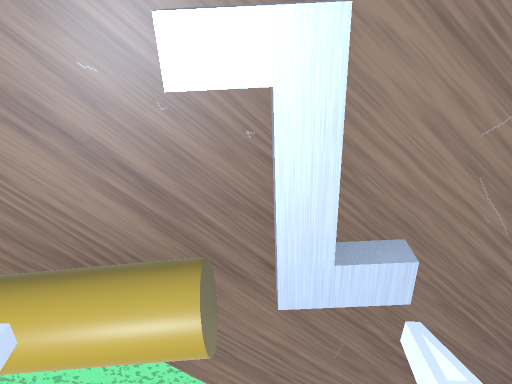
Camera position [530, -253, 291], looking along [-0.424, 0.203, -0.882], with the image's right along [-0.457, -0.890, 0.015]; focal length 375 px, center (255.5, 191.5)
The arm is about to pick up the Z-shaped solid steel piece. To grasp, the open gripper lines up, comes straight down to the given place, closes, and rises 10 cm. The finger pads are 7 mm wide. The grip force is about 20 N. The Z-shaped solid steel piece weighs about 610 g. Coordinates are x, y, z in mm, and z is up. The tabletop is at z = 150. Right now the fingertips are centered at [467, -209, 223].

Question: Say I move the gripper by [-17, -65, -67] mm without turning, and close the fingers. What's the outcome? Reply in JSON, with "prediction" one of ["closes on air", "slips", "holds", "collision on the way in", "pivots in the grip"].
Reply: {"prediction": "holds"}
